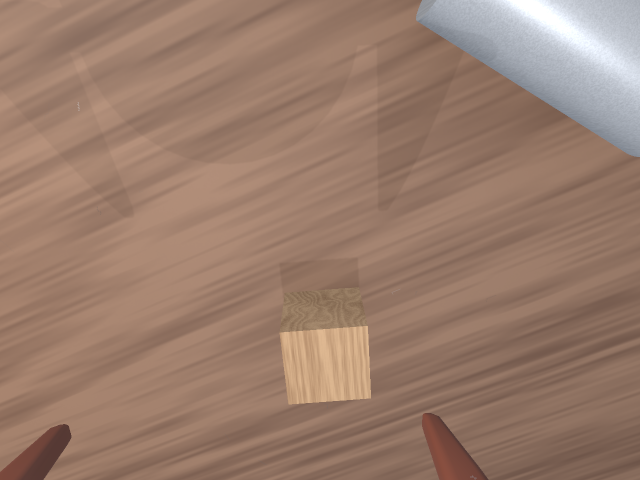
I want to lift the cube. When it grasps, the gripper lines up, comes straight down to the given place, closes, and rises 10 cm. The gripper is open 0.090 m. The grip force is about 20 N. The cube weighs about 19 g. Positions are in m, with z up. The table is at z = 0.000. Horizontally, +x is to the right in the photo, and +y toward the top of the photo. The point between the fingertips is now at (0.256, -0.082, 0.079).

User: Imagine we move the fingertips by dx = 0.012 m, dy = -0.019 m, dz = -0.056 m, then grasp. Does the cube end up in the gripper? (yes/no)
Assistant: yes

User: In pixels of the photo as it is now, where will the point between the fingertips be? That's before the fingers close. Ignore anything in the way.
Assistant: (300, 358)

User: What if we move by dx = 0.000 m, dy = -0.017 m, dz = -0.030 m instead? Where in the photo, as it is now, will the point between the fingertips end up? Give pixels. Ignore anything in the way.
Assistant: (262, 401)
